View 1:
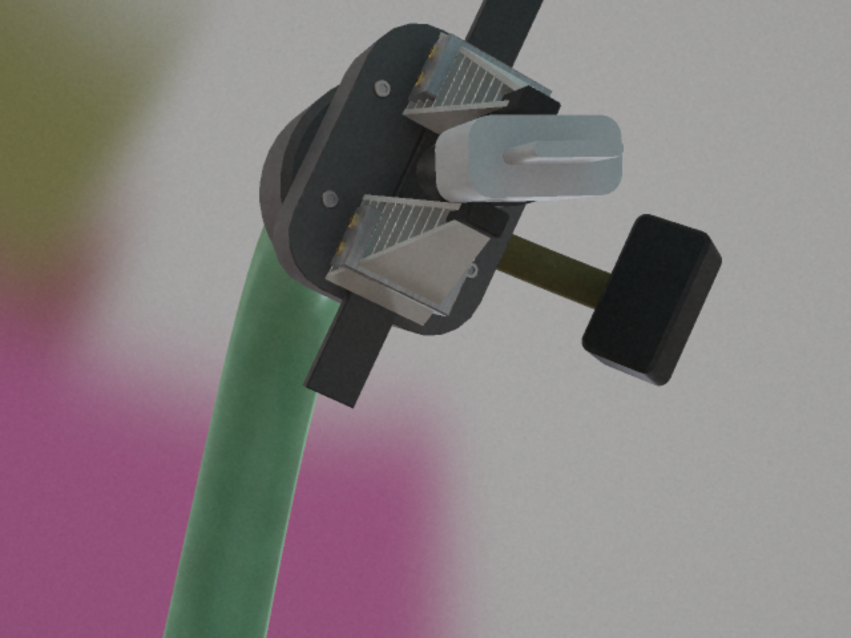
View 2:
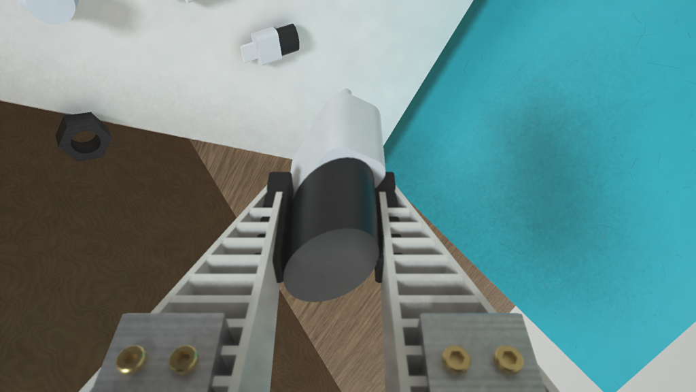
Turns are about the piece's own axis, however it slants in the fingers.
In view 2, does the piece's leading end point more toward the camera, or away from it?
Away
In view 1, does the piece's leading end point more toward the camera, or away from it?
Toward
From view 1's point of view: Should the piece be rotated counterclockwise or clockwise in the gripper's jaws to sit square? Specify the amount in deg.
28° clockwise
